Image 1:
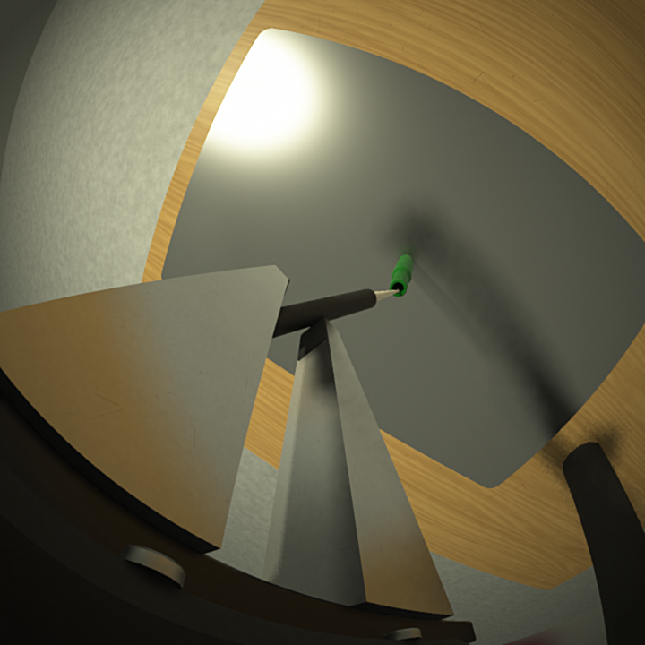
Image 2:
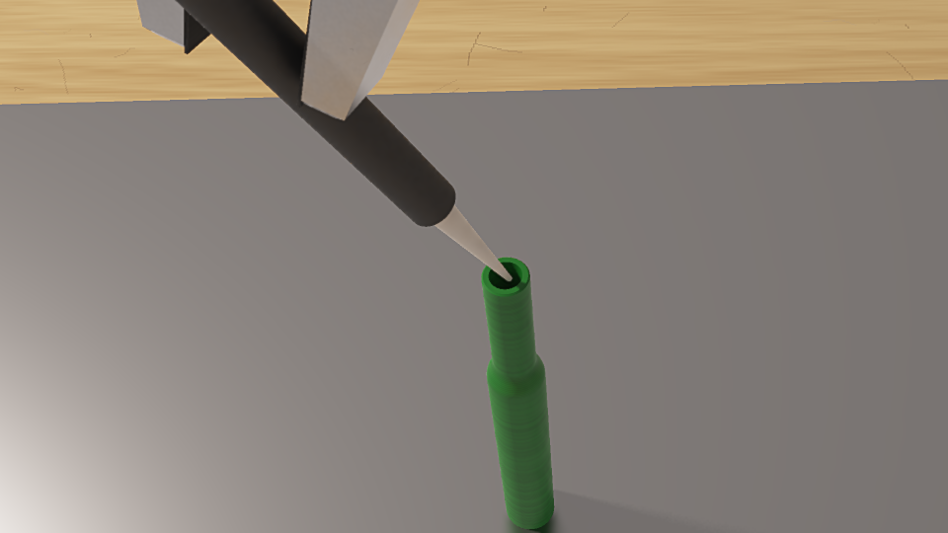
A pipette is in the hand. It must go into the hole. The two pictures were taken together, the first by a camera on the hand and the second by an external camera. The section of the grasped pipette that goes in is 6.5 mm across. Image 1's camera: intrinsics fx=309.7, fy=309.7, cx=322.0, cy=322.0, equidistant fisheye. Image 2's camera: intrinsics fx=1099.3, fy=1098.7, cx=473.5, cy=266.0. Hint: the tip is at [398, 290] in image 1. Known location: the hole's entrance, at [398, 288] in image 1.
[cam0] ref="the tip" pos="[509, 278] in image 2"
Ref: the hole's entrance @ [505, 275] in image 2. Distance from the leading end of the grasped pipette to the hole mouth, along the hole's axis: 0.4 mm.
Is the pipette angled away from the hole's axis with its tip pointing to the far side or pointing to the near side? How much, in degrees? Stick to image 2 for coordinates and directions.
6 degrees to the far side
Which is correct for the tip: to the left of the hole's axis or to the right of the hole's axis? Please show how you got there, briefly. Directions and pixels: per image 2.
Tip at [509, 278], hole at [505, 275]
Gap along the axis ≈ 0.4 mm
Pushed straight in, it lands at [509, 279]
Its miss has a component of 3.6 px right
Scale that way ≈ 4.35 px/mm
Offset = 3.6 / 4.35 = 0.8 mm
Final answer: right
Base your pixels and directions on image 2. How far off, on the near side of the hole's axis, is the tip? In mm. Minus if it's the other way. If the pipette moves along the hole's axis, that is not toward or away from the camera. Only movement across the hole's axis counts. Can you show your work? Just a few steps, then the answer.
Image 2: tip at [509, 278], hole at [505, 275]
Image 1: tip at [398, 290], hole at [398, 288]
Let g be the gap along the axis, d the offset away from image 2's camera, and s the offset to the right in image 2
s ≈ 0.8 mm
In image 2 it looks -0.9 mm out along the axis: 0.59 g + 0.81 d = -0.9
In image 1 it looks 1.5 mm out along the axis: 0.22 g - 0.97 d + 0.13 s = 1.5
Solving: g = 0.3 mm, d = -1.4 mm
Final answer: 1.4
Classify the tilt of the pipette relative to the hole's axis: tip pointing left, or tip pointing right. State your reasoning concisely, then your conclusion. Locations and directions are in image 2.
Tip at [509, 278]
50 mm back along its center line: [397, 169]
If it were straight, that would be at [493, 126]
The difference has a component of 100.3 px left
At about 5.16 px/mm, that's 100.3 / 5.16 = 19.4 mm
Its tail end leans asin(19.4 / 50) = 23° that way, so its tip points right
Final answer: right
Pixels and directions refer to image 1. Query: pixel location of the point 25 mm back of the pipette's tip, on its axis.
[378, 295]
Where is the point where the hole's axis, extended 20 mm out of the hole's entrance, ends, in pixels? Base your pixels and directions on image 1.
[395, 295]
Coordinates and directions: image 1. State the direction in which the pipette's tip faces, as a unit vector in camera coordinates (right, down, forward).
[0.65, -0.20, 0.73]
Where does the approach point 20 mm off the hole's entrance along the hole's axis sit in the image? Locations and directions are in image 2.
[499, 220]
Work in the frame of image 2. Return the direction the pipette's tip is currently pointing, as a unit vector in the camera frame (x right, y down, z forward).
[0.46, 0.43, 0.77]
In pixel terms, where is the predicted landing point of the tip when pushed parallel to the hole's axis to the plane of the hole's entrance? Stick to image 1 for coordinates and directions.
[398, 290]
